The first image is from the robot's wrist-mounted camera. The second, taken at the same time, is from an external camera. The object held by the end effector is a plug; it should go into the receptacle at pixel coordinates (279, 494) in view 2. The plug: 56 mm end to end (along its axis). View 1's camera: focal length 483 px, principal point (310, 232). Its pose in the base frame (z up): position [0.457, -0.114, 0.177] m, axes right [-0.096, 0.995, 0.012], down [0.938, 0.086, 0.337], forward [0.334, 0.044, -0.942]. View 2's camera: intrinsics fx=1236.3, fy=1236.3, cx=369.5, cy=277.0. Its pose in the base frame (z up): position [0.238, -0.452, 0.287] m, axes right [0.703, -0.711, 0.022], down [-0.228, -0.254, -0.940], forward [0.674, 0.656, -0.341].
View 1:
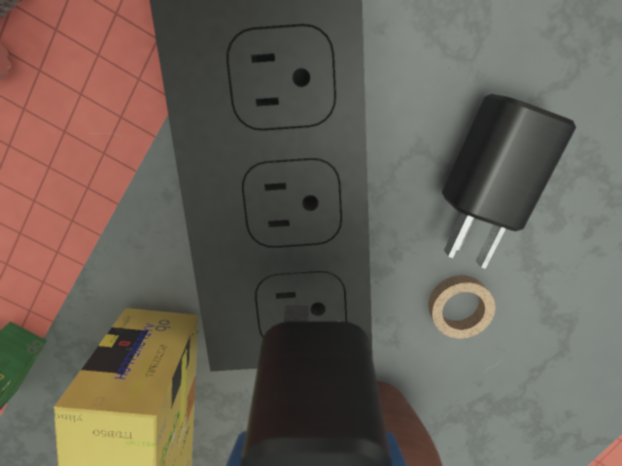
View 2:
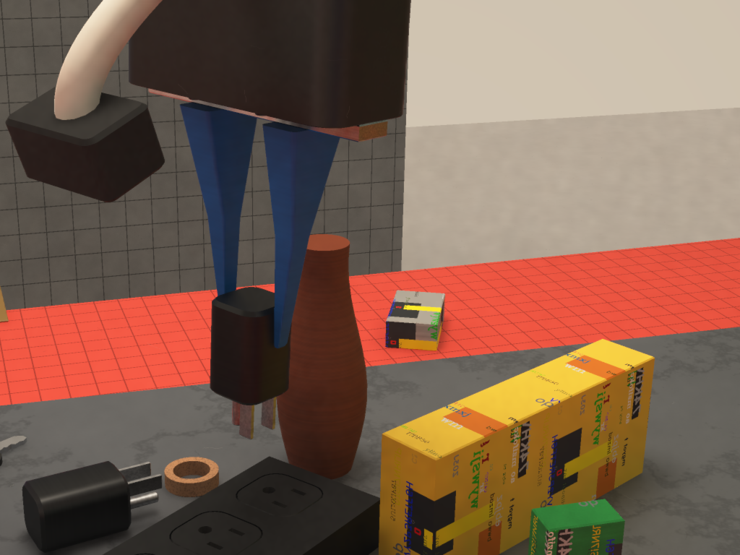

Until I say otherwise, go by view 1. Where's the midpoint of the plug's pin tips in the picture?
(315, 326)
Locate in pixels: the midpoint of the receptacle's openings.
(301, 310)
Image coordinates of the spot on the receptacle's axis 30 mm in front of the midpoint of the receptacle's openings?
(300, 359)
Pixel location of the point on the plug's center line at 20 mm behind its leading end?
(315, 372)
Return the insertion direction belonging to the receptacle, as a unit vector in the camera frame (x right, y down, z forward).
[-0.01, -0.34, 0.94]
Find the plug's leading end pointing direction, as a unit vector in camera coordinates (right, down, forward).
[0.01, -0.37, 0.93]
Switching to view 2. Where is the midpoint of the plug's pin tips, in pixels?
(248, 428)
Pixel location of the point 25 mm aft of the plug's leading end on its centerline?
(249, 371)
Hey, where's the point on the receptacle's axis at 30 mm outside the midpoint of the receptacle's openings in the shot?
(279, 430)
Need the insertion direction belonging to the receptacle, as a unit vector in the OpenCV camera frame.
[-0.02, 0.94, 0.34]
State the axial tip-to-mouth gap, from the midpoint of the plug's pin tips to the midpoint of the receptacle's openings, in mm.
35
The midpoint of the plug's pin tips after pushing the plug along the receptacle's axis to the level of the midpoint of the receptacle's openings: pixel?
(249, 503)
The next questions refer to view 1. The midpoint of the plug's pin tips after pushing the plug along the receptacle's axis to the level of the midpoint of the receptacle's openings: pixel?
(313, 274)
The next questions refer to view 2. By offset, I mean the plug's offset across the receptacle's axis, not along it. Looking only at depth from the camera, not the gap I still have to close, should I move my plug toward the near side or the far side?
Toward the far side.
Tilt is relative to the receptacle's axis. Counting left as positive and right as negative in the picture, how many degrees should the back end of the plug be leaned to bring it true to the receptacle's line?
2.4°
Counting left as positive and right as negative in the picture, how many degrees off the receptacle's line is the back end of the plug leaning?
-2.4°
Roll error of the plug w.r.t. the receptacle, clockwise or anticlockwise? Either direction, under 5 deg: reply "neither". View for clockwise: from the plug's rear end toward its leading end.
neither
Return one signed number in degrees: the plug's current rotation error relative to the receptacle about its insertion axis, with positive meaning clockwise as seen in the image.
3.5
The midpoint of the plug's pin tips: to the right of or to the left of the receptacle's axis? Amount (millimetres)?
13 mm left
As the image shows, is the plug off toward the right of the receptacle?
No
